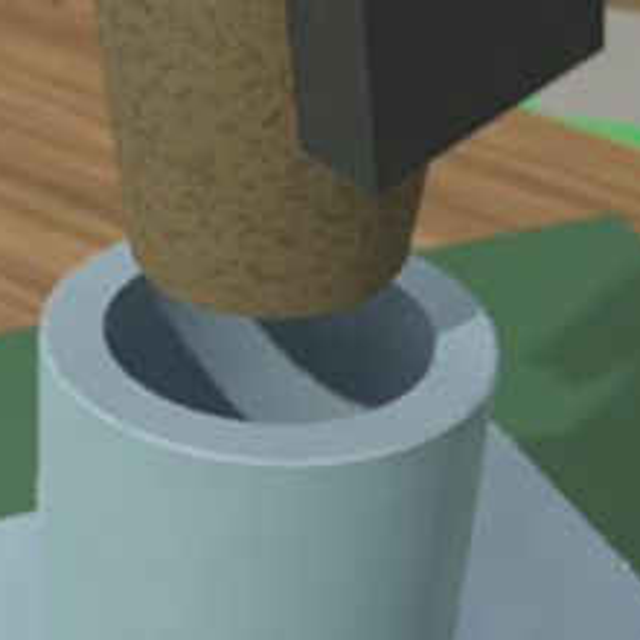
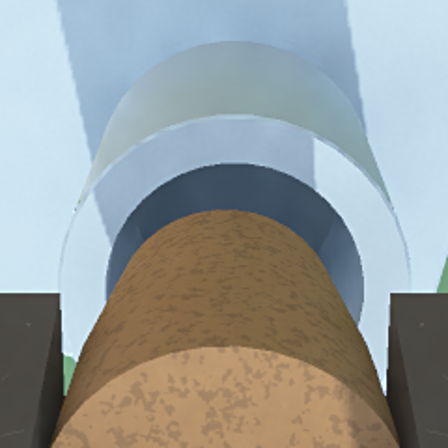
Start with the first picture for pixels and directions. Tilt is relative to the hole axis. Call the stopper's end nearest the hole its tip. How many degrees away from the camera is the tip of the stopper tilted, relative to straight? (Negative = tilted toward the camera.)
3°
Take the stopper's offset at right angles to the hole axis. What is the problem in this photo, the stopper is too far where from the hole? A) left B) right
A
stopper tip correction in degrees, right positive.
-2
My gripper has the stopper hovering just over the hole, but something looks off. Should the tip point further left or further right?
Further left.
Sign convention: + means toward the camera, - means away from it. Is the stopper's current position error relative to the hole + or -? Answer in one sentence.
The error is -.
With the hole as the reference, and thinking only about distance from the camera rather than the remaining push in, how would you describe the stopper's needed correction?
Closer to the camera
